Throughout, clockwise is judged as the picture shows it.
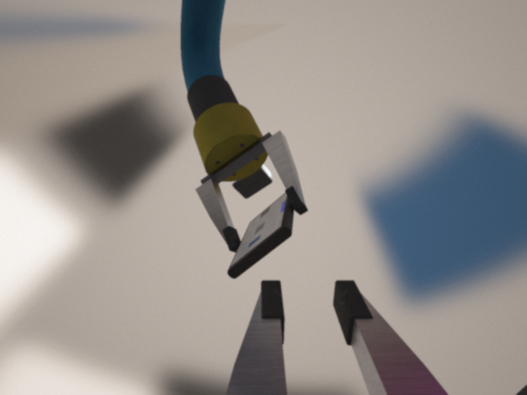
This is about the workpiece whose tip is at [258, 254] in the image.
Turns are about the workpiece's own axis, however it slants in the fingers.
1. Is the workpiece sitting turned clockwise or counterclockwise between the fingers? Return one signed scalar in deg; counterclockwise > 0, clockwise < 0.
8
